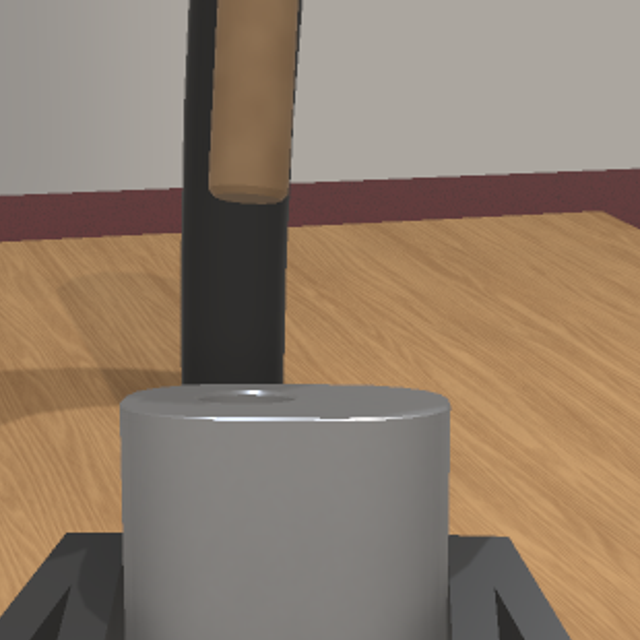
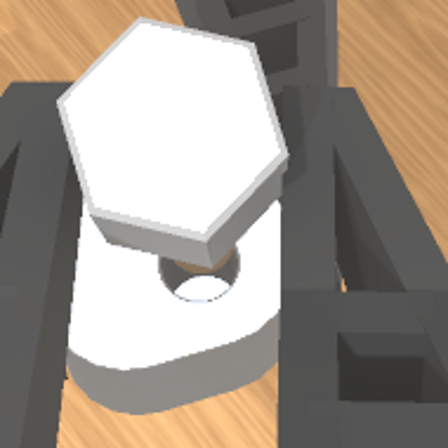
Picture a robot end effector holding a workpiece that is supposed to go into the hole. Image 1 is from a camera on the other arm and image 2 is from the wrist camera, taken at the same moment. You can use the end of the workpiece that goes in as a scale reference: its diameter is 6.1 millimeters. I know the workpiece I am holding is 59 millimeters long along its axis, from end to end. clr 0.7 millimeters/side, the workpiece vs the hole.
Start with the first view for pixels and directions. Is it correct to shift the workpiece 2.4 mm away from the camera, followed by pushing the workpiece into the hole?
Not yet. That move goes the wrong way. Swing the workpiece's rear end 3 degrees left and 10 degrees towards the camera, pivoting on its leading end. Shift the workpiece 2.4 mm towards the camera. Then slide it straight in.
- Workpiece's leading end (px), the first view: (247, 198)
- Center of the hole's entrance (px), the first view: (246, 397)
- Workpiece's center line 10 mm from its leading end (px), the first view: (254, 66)
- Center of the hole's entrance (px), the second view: (199, 262)
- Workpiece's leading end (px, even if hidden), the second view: (200, 240)
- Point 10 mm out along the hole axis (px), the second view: (195, 232)
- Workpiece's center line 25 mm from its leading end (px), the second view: (191, 202)
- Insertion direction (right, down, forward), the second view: [0.00, 0.36, 0.93]
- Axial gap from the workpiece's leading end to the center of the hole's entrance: 14.9 mm
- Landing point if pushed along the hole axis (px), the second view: (205, 285)
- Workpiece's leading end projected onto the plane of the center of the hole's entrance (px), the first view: (249, 393)
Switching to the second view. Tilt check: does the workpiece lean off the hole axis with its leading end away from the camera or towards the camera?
Away
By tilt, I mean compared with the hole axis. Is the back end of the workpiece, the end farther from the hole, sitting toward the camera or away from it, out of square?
Toward the camera
